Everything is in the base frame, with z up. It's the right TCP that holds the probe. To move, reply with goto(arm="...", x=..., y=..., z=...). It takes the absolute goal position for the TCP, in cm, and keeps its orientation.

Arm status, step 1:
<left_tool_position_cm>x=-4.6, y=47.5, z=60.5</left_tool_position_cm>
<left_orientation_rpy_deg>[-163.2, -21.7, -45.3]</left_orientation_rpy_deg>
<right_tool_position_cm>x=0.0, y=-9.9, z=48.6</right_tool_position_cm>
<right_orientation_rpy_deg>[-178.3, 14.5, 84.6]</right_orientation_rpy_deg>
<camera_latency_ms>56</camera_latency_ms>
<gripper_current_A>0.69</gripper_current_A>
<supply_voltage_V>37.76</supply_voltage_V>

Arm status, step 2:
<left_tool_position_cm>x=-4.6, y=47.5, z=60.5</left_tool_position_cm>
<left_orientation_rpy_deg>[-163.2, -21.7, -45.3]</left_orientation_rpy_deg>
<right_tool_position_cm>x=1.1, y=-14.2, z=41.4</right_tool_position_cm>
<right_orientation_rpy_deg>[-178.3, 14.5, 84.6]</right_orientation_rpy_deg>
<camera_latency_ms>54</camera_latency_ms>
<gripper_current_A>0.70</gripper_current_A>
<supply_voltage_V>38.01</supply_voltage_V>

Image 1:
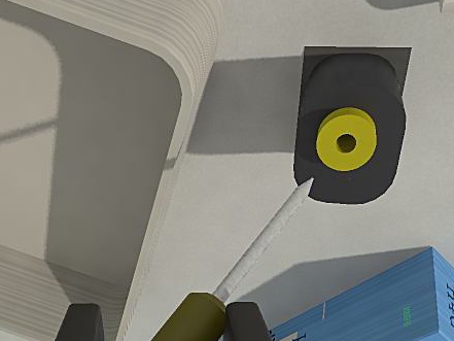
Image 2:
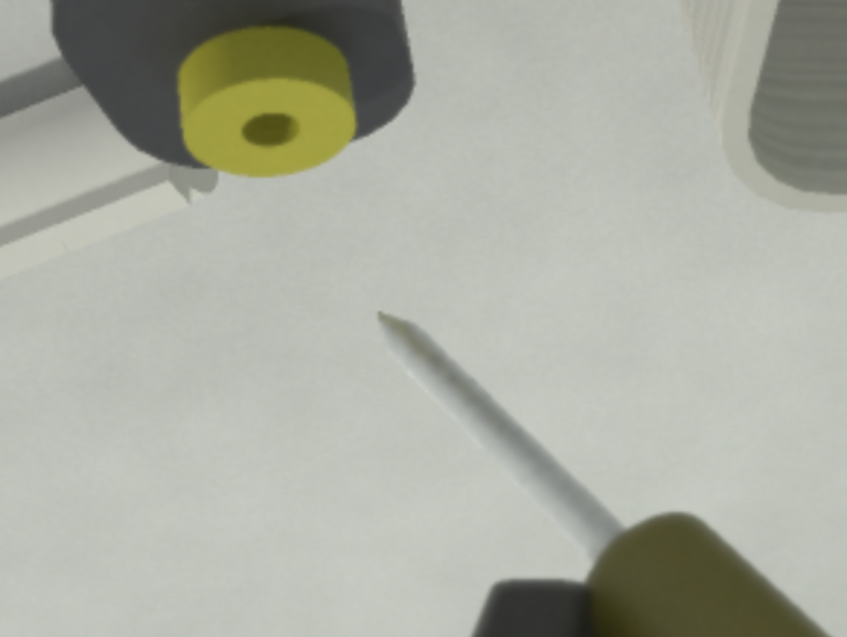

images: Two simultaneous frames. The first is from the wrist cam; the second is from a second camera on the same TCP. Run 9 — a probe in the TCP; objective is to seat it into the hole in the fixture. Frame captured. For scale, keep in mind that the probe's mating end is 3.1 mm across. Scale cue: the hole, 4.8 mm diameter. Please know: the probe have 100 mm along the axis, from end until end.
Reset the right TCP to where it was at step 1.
goto(arm="right", x=0.0, y=-9.9, z=48.6)
